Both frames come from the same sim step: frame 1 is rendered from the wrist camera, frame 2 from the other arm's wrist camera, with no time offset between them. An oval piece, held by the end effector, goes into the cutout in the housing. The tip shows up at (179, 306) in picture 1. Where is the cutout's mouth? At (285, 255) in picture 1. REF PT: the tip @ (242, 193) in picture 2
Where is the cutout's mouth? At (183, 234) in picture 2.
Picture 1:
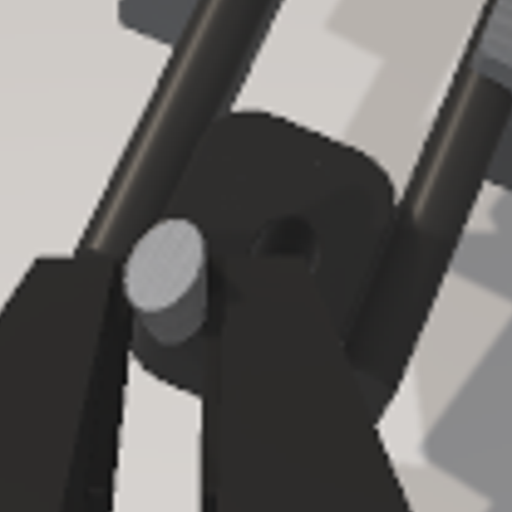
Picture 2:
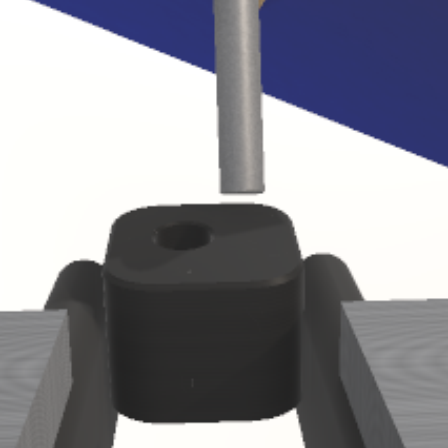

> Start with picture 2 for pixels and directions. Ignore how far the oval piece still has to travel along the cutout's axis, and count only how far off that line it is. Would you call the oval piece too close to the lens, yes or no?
No
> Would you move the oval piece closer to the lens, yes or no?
Yes
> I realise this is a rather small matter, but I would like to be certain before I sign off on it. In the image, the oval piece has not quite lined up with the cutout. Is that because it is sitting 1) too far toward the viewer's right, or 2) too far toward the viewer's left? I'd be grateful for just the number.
1
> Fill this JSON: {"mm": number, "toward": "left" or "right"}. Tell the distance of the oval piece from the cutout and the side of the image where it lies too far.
{"mm": 7.5, "toward": "right"}
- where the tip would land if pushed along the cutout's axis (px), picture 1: (178, 312)
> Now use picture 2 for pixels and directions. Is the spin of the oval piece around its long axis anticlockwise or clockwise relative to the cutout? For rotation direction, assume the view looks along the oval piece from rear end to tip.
clockwise
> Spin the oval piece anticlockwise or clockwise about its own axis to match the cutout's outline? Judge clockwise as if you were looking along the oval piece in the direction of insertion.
anticlockwise
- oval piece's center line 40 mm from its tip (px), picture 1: (166, 271)
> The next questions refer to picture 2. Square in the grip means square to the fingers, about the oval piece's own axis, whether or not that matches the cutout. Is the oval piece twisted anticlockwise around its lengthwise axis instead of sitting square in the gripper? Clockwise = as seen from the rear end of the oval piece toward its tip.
no
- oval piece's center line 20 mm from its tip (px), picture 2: (237, 37)
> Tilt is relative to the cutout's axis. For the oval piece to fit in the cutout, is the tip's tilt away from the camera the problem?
No
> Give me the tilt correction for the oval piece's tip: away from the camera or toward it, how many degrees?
Away from the camera, 20°
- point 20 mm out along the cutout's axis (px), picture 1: (316, 171)
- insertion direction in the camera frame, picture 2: [0.02, 0.92, 0.39]
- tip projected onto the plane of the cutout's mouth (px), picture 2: (242, 204)
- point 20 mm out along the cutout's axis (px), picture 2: (177, 67)
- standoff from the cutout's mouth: 1.4 mm
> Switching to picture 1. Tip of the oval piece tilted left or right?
Right
